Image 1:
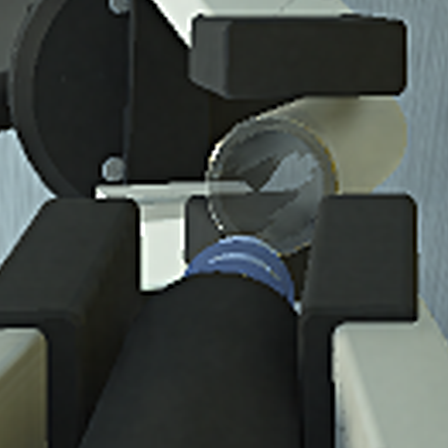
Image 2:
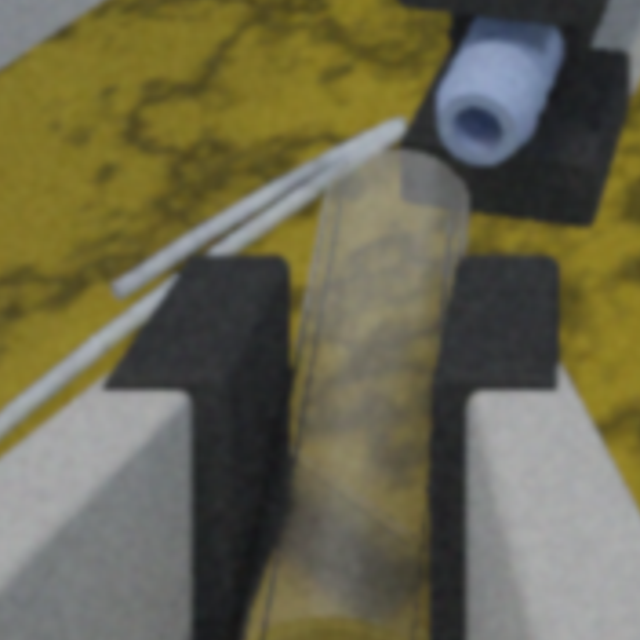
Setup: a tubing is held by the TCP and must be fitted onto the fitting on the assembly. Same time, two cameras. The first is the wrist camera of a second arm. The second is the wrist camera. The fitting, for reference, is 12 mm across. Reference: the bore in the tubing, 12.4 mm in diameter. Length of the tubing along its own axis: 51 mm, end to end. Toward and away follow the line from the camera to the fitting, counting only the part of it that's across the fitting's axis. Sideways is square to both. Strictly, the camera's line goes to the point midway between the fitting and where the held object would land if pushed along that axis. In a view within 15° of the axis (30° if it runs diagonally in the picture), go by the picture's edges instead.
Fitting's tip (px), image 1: [241, 279]
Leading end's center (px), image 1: [271, 185]
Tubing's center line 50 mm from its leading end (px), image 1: [354, 135]
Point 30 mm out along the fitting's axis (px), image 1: [268, 181]
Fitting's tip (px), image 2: [477, 129]
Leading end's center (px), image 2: [397, 201]
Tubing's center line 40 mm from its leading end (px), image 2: [350, 546]
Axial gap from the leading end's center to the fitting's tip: 12 mm
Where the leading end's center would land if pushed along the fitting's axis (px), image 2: [429, 138]
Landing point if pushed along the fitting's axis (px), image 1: [260, 225]
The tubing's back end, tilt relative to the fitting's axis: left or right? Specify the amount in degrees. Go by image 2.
Right, 13.8°
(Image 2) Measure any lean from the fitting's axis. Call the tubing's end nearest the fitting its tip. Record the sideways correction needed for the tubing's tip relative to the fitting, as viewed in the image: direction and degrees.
Right, 13.8°
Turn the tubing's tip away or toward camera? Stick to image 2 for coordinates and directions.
away
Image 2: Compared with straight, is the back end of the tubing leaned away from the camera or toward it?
Away from the camera
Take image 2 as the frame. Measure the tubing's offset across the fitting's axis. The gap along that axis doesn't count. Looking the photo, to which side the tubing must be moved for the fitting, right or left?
Right
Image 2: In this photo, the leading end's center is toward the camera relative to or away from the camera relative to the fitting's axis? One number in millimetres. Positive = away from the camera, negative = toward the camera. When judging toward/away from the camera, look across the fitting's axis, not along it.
+4
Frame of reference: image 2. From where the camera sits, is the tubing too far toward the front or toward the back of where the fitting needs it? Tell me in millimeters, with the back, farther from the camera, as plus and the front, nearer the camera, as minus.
+4 mm
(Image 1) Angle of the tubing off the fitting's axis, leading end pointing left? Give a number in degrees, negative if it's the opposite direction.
+11.6
